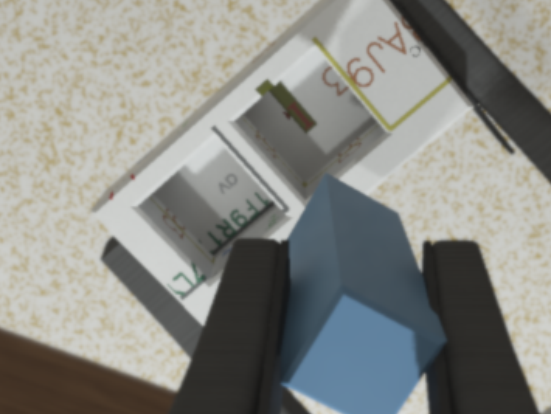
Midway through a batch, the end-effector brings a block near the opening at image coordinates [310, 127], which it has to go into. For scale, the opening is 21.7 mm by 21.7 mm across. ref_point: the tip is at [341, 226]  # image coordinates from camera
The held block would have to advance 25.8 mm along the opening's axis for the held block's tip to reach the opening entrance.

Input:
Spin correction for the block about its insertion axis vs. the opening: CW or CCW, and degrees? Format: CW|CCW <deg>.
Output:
CW 19

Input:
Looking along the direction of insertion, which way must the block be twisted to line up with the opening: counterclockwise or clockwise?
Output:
clockwise

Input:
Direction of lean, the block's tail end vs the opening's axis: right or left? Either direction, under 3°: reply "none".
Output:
none

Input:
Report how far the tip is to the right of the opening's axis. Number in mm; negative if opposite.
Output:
+4.9

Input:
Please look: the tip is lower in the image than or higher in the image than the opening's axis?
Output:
lower

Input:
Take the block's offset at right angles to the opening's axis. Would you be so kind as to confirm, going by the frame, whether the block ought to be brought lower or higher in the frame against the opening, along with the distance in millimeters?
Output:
Higher, 13.1 mm

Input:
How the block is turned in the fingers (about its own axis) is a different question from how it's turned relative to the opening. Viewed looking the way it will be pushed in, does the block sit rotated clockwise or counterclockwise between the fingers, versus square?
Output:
clockwise
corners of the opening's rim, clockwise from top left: [233, 121], [316, 49], [387, 132], [305, 201]
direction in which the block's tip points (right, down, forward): [-0.04, -0.34, 0.94]
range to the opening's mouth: 19.4 cm
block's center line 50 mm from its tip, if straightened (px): [358, 337]
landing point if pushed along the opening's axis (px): [335, 190]
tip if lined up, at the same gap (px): [313, 155]
